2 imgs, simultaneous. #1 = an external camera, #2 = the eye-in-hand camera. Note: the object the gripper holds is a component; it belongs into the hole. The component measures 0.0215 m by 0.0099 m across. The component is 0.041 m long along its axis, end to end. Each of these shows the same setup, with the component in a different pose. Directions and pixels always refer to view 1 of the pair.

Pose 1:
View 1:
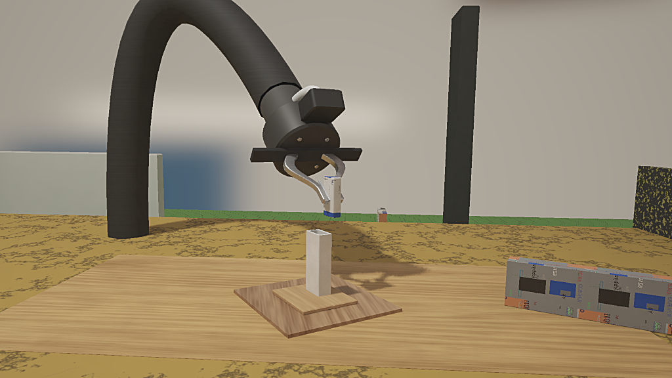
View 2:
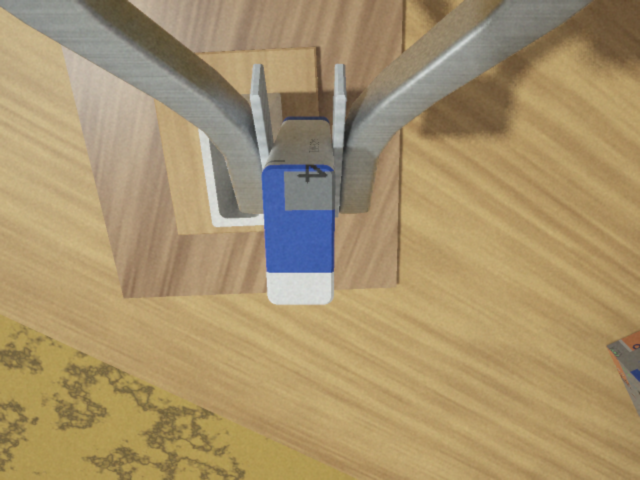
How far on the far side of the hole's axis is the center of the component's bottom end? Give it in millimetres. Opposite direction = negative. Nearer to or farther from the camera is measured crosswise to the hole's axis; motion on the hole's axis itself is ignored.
14.5

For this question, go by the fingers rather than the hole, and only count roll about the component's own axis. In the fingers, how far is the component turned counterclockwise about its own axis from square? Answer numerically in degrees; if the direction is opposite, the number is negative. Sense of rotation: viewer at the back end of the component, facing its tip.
0

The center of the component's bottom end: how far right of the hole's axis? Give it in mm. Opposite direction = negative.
13.3

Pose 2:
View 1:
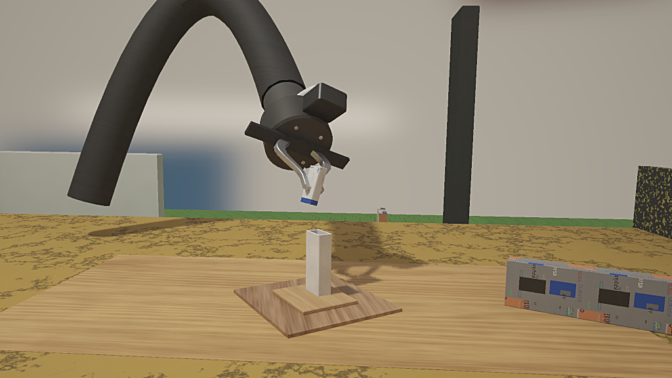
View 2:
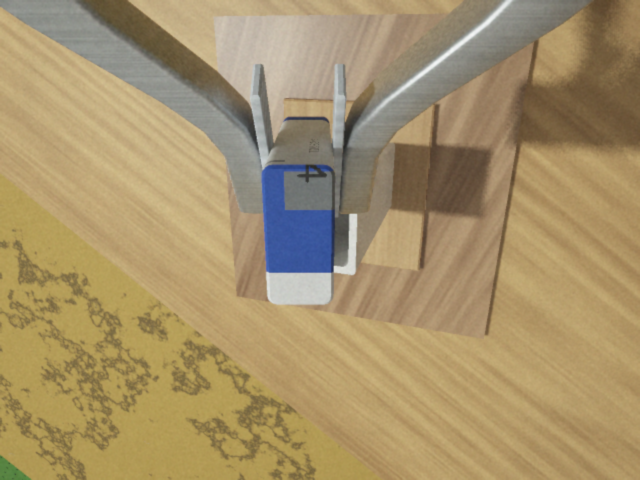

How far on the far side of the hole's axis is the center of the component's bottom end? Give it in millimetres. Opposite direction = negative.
23.5

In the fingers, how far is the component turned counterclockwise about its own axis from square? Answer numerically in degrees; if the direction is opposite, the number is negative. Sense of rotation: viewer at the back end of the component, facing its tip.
0

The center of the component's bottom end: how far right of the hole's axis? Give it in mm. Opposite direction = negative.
-11.1

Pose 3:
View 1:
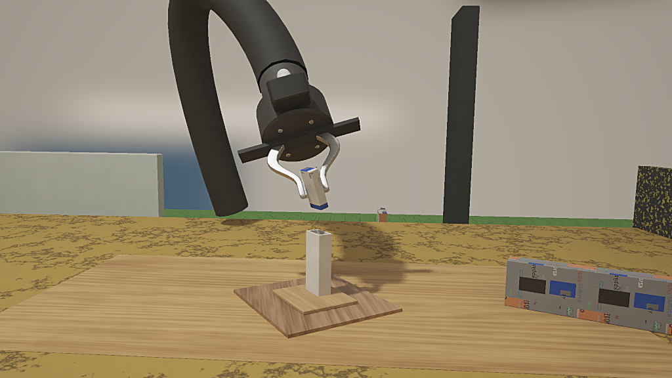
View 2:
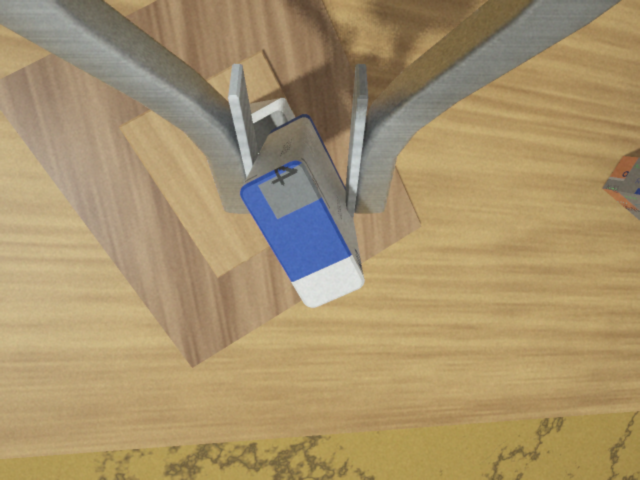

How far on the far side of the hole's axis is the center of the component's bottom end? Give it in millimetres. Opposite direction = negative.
-0.2

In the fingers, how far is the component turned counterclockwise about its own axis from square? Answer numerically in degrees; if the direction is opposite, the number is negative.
27

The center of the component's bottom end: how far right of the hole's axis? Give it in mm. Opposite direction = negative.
0.5
